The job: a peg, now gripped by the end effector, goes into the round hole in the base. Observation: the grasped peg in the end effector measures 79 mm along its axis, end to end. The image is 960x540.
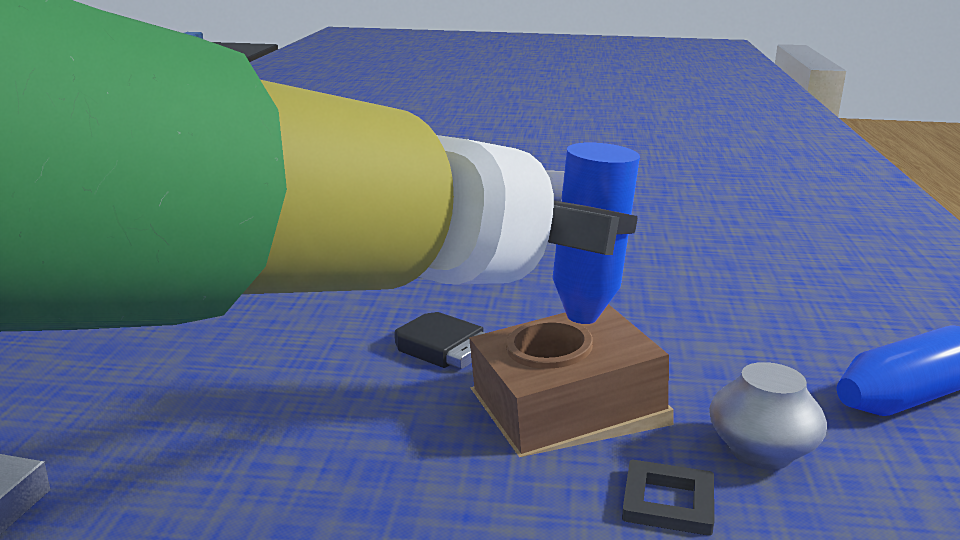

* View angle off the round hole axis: 60 deg
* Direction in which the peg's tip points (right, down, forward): [-0.07, 0.92, 0.39]
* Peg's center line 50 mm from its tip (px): (595, 215)
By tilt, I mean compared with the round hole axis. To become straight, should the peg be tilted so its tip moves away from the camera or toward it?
It should be tilted so its tip moves away from the camera.
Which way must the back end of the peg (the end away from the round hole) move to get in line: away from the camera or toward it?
Toward it
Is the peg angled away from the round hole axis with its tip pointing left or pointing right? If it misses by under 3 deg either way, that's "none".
Left
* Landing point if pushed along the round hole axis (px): (582, 331)
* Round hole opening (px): (549, 339)
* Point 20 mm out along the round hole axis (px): (546, 301)
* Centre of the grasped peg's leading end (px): (581, 317)
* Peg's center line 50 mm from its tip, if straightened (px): (577, 217)
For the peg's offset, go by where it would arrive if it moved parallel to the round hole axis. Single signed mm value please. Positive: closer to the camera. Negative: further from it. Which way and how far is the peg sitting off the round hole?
-6.3
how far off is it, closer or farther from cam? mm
farther, 6.3 mm
